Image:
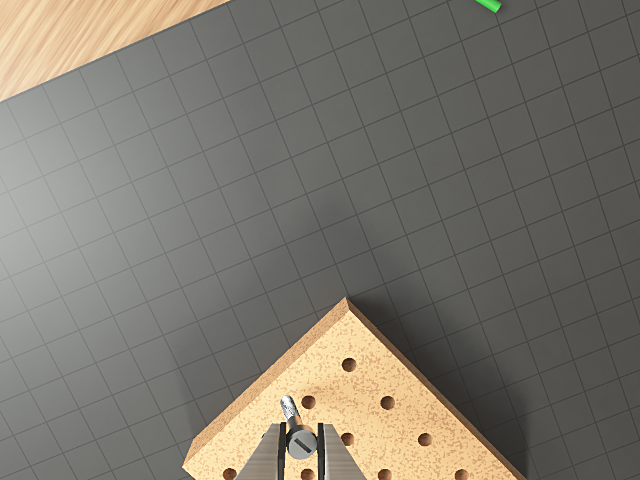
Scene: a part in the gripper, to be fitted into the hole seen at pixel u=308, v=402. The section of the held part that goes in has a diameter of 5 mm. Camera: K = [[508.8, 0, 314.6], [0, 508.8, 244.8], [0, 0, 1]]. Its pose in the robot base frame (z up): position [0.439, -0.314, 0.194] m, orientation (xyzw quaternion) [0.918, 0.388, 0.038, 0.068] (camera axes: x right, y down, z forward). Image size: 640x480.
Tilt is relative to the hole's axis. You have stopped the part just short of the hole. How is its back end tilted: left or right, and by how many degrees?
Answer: Right, 11°
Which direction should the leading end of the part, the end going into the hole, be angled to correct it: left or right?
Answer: right
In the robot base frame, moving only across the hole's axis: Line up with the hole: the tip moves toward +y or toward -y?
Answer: +y
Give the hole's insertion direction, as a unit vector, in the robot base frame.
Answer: [0.00, 0.00, -1.00]
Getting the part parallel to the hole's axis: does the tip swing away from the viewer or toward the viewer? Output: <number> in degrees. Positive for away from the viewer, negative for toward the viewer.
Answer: -1
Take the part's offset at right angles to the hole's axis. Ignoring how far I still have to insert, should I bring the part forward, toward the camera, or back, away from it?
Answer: I should bring it back.
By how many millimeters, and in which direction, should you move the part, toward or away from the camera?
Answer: 3.5 mm away from the camera
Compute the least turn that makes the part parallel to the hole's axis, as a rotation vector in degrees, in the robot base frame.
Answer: [8, -8, 0]
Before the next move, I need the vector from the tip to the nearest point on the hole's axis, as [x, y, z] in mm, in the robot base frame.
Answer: [8.0, 2.9, 0.0]
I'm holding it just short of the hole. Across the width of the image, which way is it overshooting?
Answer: To the left.
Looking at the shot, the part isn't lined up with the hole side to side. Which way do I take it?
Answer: Right
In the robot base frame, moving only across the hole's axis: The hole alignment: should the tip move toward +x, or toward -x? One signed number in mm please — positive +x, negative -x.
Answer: 8.0
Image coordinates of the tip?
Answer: (286, 401)
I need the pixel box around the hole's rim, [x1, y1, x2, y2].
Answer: [301, 395, 316, 409]
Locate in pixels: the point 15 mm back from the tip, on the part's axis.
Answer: (294, 422)
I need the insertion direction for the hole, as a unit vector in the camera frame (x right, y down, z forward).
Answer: [-0.02, -0.15, 0.99]
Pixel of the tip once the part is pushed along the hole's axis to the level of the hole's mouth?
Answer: (287, 392)
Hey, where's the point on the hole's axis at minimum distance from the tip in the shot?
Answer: (308, 411)
